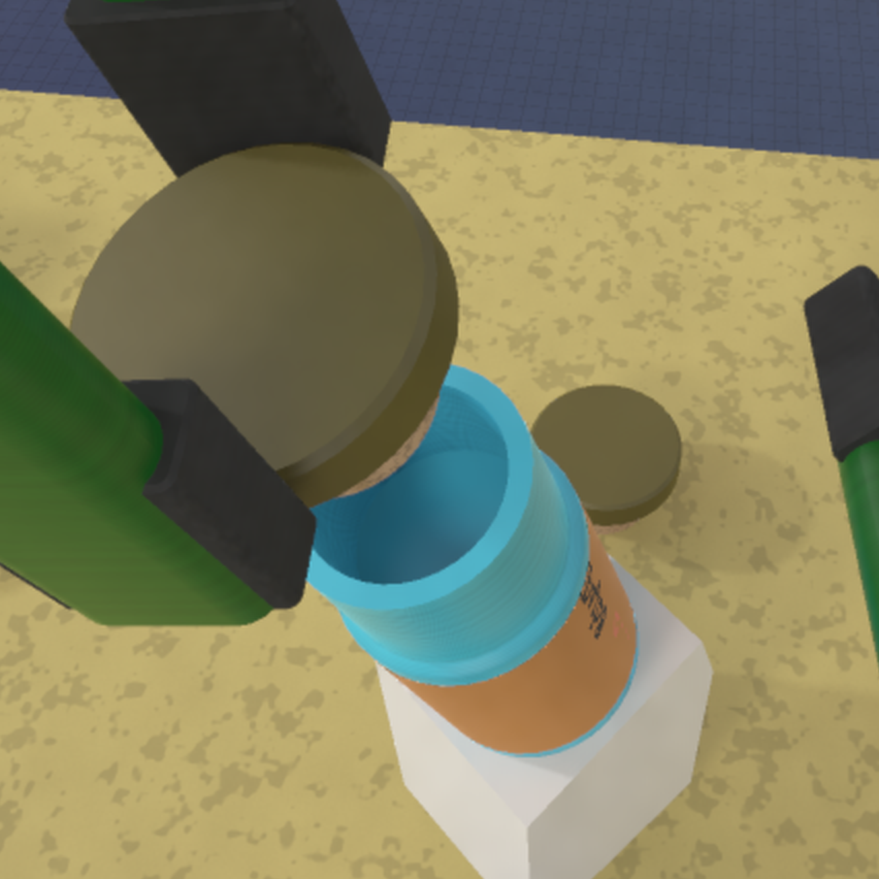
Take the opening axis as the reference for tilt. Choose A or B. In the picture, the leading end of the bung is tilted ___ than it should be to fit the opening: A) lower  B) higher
B
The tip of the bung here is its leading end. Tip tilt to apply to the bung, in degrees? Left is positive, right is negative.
+2°
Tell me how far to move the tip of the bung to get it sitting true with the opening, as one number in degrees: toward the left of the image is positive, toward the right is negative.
2°
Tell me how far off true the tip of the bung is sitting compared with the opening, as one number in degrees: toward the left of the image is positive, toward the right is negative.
-2°
